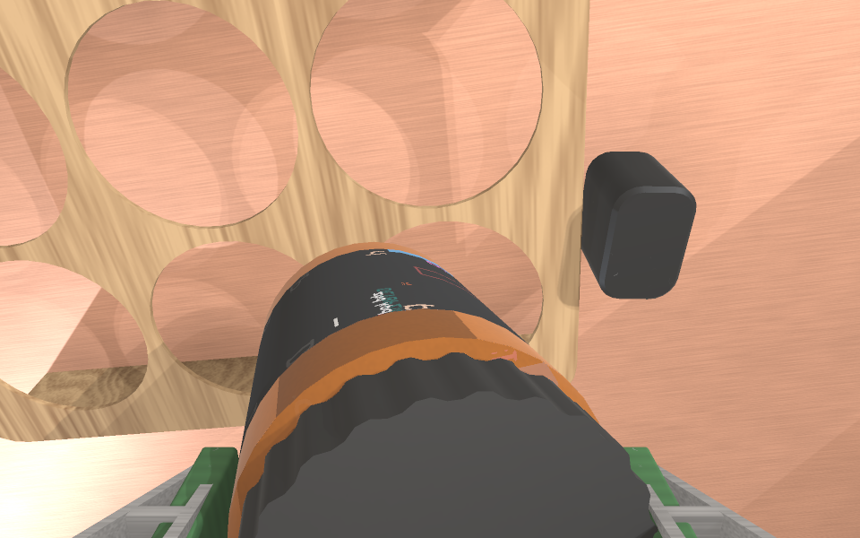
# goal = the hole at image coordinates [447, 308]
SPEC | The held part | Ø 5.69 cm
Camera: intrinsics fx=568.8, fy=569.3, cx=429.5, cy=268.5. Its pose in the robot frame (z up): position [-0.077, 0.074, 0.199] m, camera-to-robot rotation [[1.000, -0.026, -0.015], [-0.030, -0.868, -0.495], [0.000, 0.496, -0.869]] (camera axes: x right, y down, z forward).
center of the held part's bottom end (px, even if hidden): [371, 344]
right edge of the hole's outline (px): [542, 312]
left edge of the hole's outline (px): [351, 304]
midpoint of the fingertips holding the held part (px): [425, 486]
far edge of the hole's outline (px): [441, 382]
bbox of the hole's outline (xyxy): [351, 221, 542, 382]
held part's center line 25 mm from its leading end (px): [384, 382]
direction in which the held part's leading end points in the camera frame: [-0.22, -0.22, 0.95]
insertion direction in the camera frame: [0.00, -0.50, 0.87]
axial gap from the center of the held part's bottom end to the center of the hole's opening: 38 mm
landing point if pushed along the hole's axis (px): [381, 273]
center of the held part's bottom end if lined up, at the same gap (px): [450, 383]
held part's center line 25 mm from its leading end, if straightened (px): [361, 410]
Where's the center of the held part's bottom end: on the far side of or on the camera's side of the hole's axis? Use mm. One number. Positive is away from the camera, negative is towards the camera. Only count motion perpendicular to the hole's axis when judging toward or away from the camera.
-12
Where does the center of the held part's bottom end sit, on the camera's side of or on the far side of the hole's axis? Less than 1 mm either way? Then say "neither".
camera's side
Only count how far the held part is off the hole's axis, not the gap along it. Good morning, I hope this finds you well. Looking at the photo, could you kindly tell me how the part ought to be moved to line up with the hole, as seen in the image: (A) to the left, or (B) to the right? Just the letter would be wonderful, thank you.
B
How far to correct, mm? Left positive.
-22 mm
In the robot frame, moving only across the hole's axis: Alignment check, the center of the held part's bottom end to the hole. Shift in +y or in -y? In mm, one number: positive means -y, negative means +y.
14
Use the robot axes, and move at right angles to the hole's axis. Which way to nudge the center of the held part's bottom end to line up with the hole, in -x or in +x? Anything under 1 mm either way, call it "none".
+x
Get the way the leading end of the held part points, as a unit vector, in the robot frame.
[-0.23, -0.27, -0.93]
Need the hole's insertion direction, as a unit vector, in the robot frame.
[0.00, 0.00, -1.00]
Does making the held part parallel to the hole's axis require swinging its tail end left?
yes
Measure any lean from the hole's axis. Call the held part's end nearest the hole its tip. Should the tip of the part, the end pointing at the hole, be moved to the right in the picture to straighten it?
Yes
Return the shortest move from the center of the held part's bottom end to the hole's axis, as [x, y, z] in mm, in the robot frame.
[21.4, -14.2, 0.0]
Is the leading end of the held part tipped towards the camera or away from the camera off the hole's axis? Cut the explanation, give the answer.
away
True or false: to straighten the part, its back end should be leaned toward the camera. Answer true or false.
false
